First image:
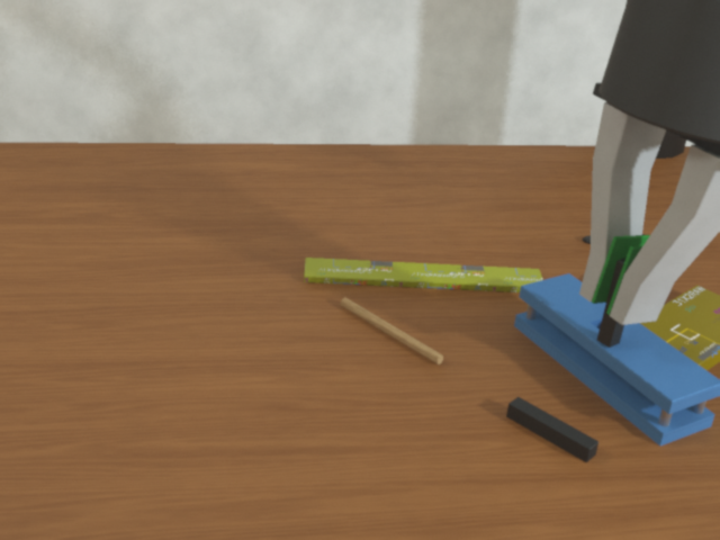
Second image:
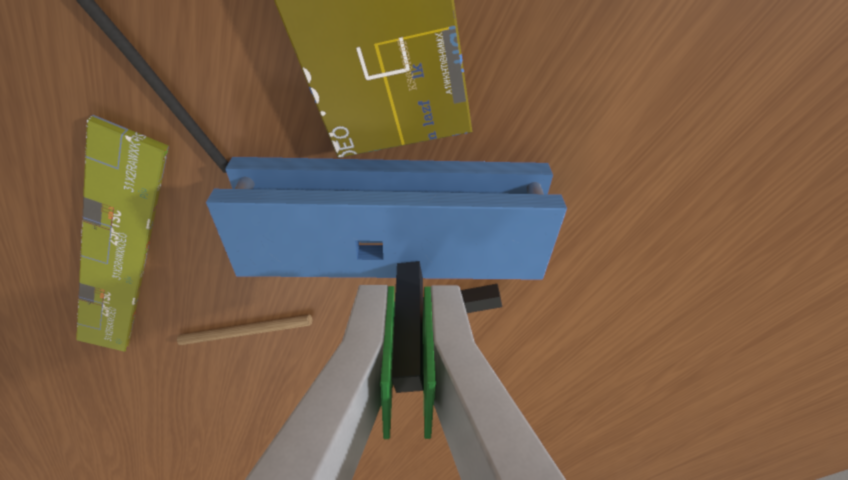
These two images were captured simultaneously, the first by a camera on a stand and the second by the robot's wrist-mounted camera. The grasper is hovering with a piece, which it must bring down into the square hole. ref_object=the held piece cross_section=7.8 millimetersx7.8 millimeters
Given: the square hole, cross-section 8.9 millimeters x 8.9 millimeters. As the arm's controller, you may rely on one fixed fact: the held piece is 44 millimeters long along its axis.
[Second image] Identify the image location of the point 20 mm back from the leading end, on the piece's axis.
[409, 314]
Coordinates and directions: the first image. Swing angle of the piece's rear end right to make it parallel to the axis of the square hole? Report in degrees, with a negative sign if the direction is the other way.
-2
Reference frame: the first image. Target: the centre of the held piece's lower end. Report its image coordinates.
[607, 342]
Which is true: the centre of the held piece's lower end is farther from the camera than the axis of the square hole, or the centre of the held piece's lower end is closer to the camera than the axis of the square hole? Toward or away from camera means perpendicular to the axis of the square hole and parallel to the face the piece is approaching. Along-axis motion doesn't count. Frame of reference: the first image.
closer
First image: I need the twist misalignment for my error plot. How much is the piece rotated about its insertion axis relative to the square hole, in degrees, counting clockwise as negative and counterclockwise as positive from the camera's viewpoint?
10°
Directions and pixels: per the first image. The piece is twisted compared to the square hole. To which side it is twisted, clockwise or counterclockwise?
Counterclockwise
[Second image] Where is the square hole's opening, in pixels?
[369, 250]
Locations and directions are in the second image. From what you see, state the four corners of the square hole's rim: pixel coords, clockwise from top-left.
[355, 240], [382, 240], [383, 260], [357, 259]
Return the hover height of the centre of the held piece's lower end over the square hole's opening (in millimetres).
0.3
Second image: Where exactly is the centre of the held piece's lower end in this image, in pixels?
[410, 269]
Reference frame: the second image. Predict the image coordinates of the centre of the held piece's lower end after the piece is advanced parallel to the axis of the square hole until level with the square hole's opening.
[410, 268]
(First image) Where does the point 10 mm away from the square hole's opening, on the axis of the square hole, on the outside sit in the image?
[606, 307]
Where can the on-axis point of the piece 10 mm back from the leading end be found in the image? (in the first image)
[612, 324]
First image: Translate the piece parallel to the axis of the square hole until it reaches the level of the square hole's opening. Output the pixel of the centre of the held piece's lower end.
[607, 342]
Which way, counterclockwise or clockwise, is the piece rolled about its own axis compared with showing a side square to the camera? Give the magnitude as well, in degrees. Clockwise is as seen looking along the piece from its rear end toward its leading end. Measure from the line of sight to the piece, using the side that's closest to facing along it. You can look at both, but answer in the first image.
Hard to tell from this view: probably between 37 degrees clockwise and 5 degrees clockwise. I'd look again from closer, or from another side.
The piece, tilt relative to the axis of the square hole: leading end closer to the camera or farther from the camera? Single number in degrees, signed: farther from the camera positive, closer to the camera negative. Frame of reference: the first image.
-2
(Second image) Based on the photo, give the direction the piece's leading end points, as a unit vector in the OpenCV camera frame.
[-0.01, -0.65, 0.76]
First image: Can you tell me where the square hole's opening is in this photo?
[602, 324]
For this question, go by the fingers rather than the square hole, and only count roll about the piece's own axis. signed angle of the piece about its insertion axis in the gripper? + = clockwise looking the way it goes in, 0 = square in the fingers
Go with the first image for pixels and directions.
-10°
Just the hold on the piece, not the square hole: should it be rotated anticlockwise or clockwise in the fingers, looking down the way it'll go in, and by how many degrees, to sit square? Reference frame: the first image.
Clockwise, 10°
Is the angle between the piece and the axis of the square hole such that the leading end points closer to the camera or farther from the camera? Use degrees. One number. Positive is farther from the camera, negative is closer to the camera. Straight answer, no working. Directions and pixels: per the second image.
3
